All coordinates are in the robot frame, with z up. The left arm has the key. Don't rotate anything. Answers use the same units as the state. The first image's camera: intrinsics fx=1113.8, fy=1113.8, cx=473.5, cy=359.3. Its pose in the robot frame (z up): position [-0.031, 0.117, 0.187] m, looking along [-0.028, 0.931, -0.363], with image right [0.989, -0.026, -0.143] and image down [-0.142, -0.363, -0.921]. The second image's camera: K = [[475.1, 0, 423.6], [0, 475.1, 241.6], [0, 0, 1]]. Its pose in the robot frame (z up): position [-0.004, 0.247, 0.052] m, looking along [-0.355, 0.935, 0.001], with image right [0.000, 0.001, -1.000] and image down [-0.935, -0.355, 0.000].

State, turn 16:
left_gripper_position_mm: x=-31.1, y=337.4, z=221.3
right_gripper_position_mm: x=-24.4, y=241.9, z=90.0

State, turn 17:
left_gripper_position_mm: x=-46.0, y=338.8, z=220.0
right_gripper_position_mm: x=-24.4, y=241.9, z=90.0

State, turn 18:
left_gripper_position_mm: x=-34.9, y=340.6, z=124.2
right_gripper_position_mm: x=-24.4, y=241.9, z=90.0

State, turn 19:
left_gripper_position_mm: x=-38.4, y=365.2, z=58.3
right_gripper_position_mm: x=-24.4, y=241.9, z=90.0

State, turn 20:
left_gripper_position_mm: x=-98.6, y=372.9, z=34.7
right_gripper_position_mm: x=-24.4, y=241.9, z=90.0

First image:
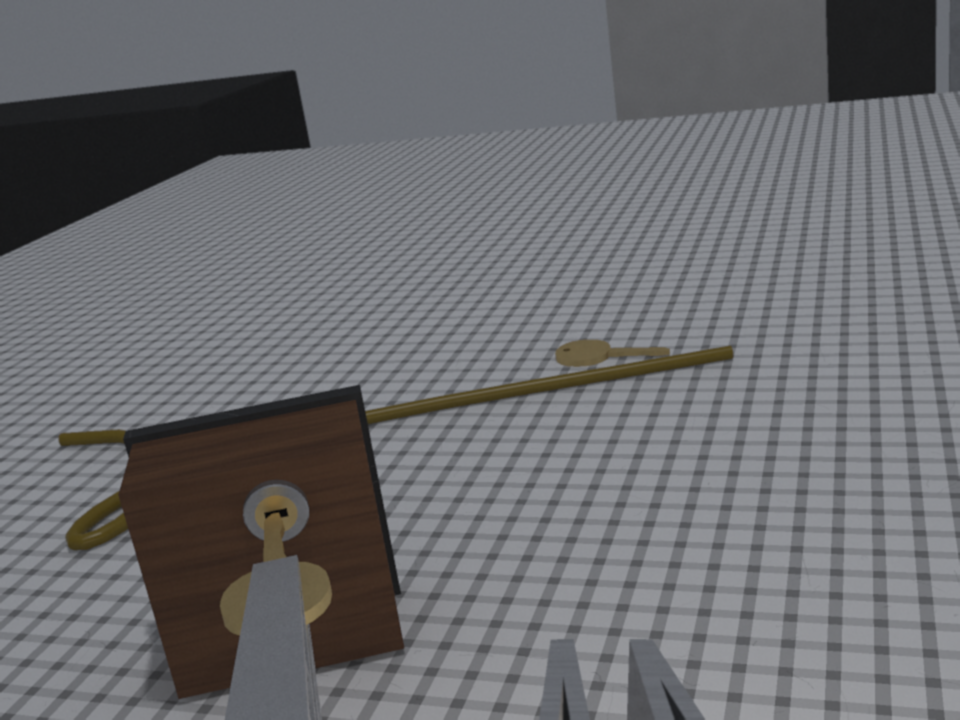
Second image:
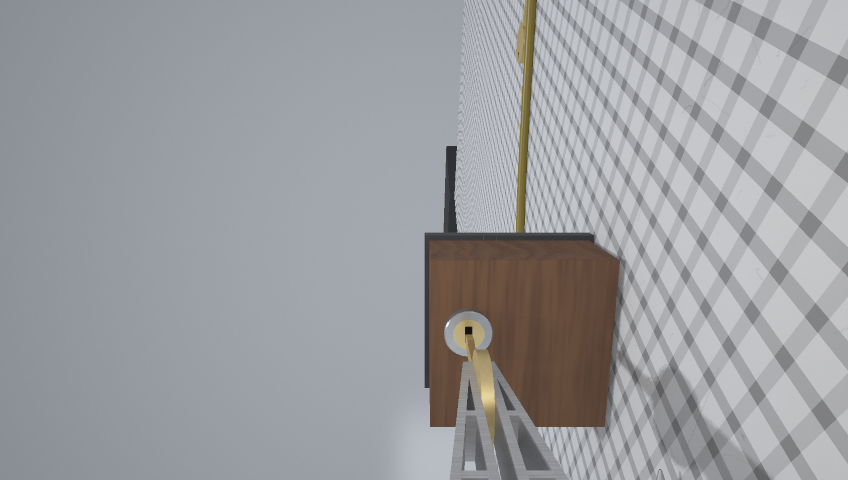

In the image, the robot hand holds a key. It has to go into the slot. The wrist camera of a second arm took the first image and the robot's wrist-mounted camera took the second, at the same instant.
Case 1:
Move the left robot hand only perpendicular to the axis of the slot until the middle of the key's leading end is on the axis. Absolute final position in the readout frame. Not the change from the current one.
x=-98.6, y=372.9, z=34.6
